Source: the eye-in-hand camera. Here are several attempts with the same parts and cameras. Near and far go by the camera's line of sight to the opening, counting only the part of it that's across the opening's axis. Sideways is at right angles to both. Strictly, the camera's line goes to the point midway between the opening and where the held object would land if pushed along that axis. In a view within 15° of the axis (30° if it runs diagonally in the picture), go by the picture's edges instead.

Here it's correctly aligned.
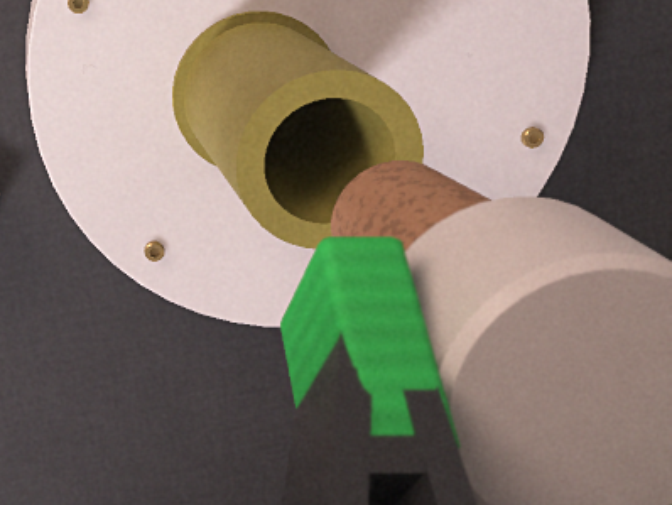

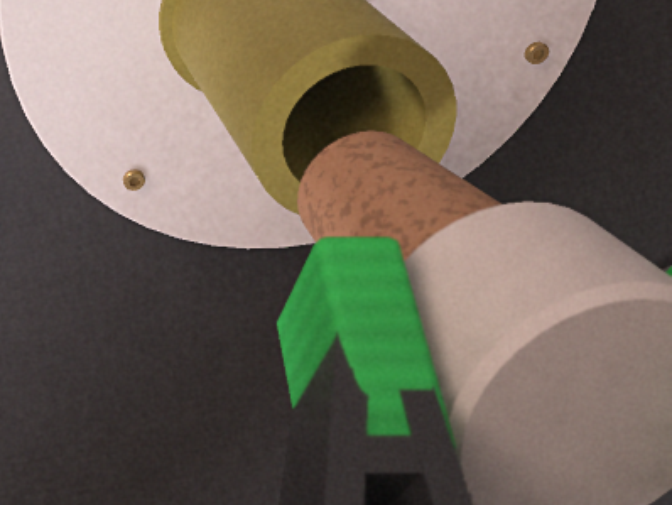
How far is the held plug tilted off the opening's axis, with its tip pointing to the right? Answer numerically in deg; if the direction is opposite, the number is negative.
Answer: -4
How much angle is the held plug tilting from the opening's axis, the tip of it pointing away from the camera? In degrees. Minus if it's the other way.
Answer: 1

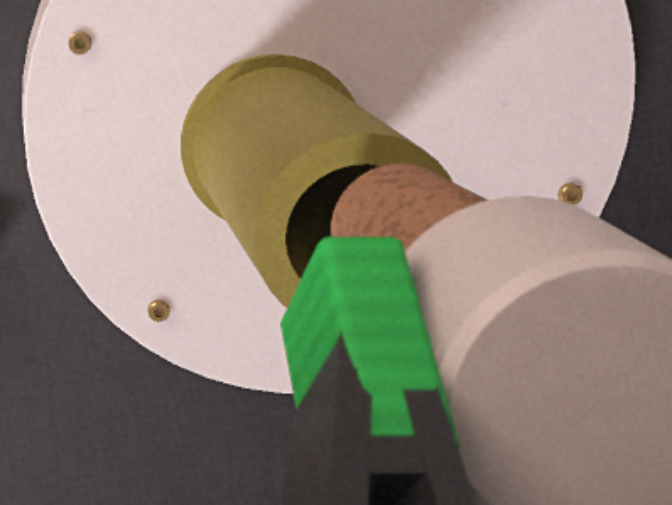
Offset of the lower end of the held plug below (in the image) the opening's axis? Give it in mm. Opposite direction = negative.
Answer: -5
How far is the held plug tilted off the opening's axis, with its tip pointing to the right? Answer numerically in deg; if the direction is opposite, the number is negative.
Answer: 0
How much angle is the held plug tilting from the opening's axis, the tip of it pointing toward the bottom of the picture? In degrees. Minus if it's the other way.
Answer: 1

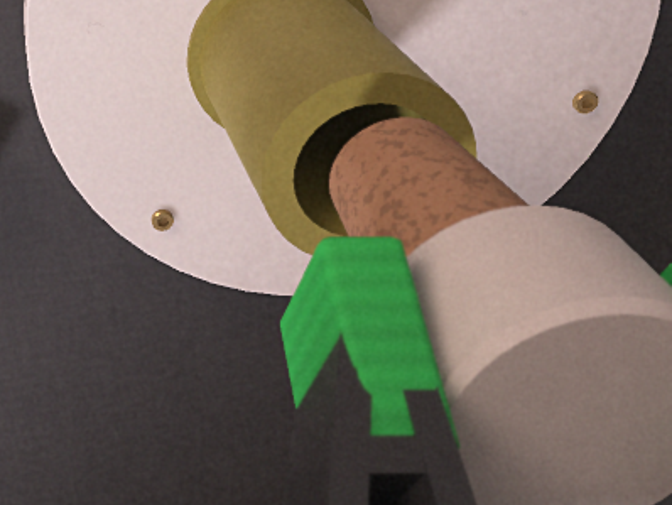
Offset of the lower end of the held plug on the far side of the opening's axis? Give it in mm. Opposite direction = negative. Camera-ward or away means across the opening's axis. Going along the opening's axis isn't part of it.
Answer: -2
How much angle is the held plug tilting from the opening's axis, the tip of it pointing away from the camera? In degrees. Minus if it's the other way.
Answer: -3
